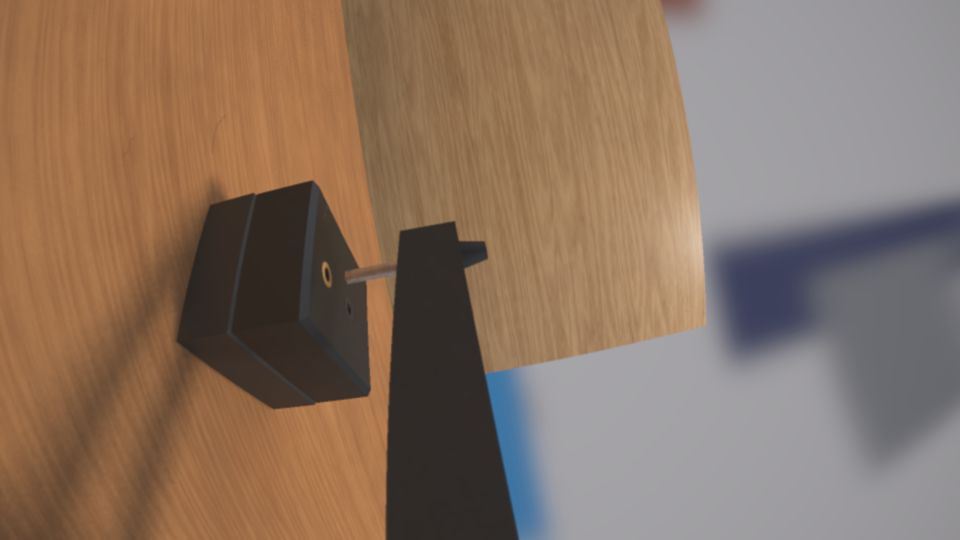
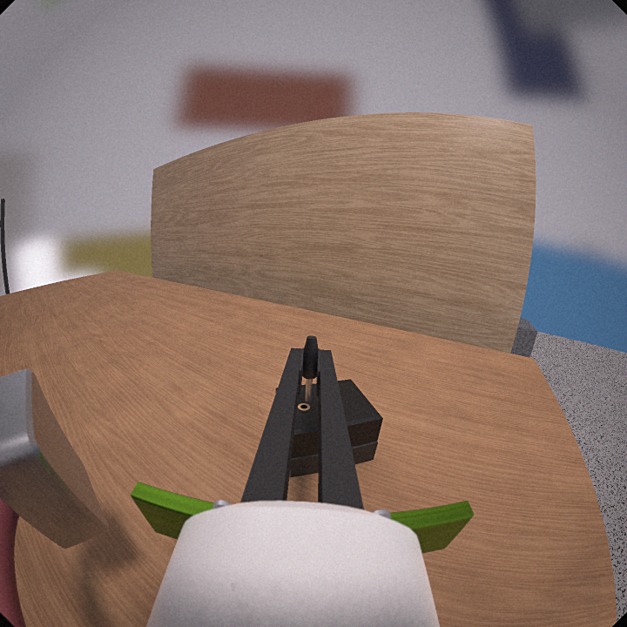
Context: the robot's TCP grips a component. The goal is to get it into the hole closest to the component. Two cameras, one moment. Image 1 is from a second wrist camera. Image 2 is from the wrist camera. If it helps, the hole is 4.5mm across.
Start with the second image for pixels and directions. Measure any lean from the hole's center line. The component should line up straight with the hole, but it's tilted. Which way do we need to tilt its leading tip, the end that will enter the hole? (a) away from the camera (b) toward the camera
a

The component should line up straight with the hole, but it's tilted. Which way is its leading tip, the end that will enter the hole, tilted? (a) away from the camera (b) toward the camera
b

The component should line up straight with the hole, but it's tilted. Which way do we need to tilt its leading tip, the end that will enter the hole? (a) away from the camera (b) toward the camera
a

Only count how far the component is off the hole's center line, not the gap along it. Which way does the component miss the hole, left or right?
right

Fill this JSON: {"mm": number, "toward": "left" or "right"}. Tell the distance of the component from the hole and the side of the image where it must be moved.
{"mm": 2.3, "toward": "left"}
